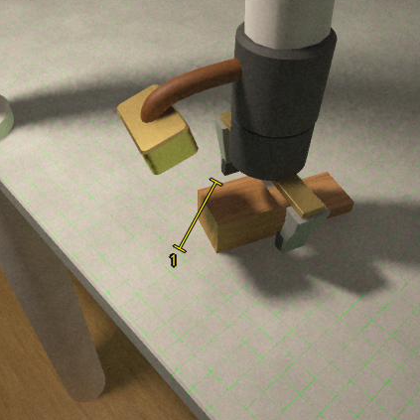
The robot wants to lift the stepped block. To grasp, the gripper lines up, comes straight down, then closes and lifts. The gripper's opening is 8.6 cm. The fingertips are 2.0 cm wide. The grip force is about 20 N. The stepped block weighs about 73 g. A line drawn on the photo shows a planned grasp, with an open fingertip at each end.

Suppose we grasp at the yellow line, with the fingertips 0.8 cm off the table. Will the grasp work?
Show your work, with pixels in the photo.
Open fingertips: (179, 248) and (216, 181)
Way in: clear.
The fingers overlap it by 2.7 cm from their tips.
They meet a corner or a slope.
That's too steep for friction to hold.
Answer: No
